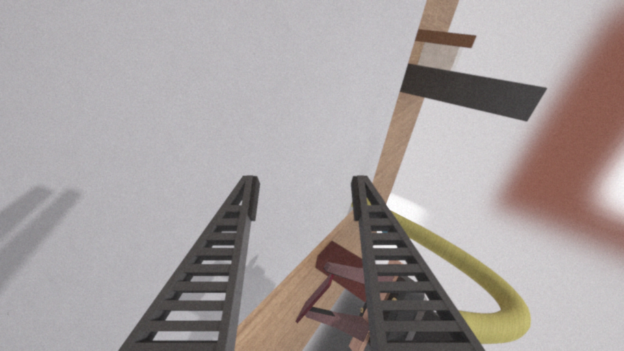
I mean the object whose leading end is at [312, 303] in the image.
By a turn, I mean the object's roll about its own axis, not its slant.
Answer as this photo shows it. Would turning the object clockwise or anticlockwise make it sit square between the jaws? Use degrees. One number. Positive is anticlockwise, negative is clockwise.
15
